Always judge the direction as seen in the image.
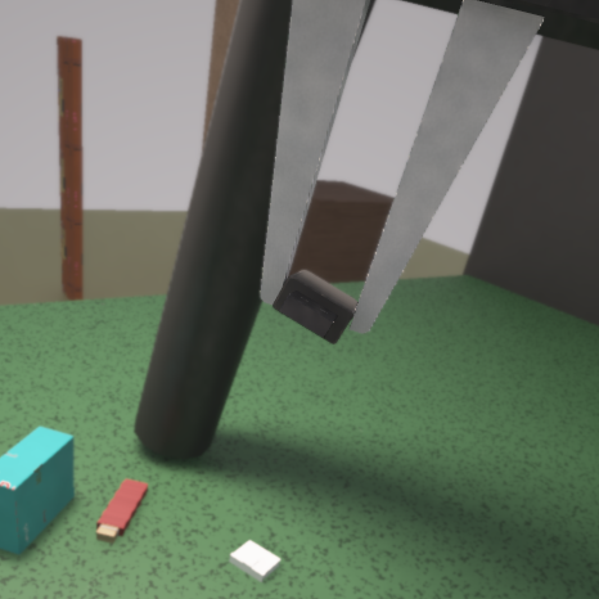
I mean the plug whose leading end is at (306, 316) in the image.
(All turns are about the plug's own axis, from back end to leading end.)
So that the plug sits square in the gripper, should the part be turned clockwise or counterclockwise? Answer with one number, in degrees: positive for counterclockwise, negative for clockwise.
13
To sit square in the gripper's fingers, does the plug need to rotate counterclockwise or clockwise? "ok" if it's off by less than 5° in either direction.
Counterclockwise
